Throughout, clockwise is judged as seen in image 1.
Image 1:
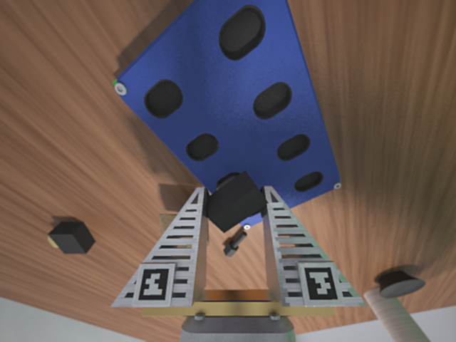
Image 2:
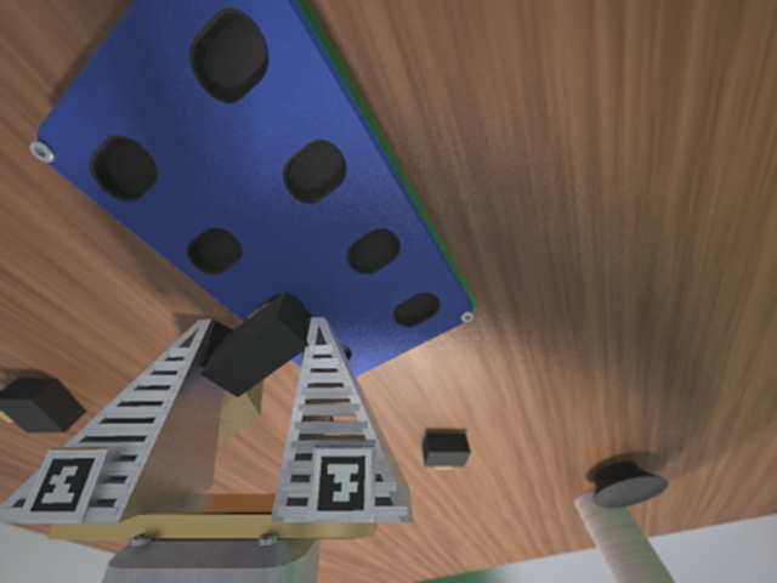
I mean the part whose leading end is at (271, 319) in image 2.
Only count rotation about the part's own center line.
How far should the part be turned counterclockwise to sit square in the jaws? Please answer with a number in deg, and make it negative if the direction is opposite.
-32
